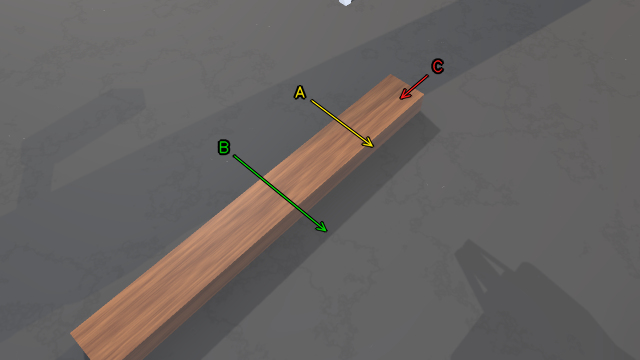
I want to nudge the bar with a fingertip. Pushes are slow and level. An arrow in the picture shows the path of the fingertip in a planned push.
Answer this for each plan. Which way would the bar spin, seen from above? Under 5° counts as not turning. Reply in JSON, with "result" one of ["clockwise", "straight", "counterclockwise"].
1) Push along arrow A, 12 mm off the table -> {"result": "clockwise"}
